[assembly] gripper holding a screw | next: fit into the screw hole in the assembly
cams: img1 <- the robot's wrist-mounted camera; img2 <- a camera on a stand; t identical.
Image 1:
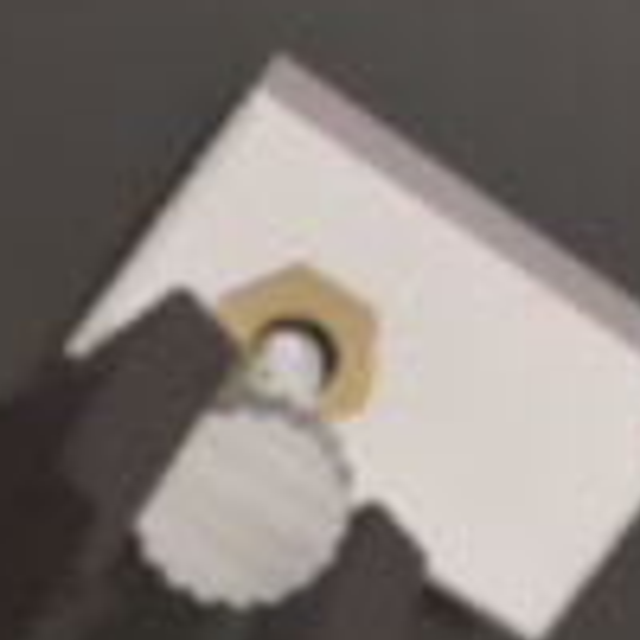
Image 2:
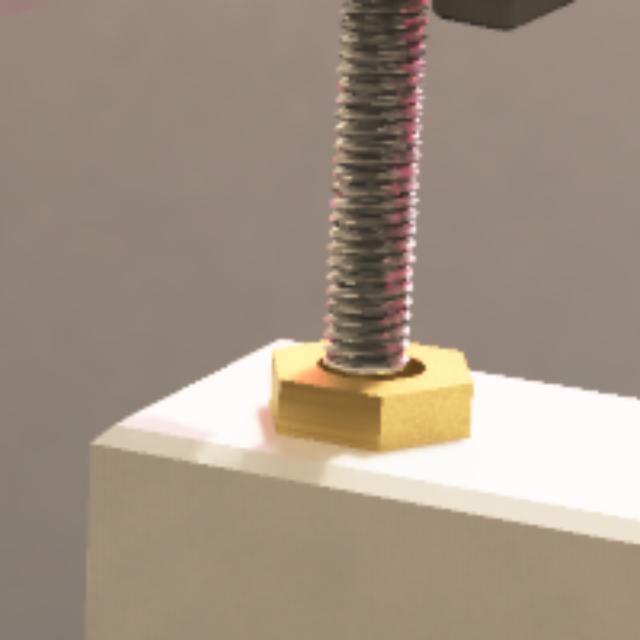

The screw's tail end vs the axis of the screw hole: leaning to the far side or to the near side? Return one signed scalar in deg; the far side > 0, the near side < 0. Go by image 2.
0
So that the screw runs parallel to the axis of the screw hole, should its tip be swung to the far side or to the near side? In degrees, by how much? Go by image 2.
0°
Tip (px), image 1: (286, 363)
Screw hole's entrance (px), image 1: (293, 357)
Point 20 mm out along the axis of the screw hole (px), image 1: (271, 430)
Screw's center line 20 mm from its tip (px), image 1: (263, 436)
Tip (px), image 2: (364, 365)
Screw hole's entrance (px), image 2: (371, 365)
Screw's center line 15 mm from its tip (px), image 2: (376, 151)
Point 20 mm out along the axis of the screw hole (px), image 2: (387, 79)
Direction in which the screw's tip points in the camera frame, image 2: [-0.02, 0.93, 0.37]
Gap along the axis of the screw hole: 0.2 mm
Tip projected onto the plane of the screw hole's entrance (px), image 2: (364, 367)
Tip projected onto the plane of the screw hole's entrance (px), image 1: (286, 362)
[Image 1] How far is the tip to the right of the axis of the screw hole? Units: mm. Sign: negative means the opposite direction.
-0.4
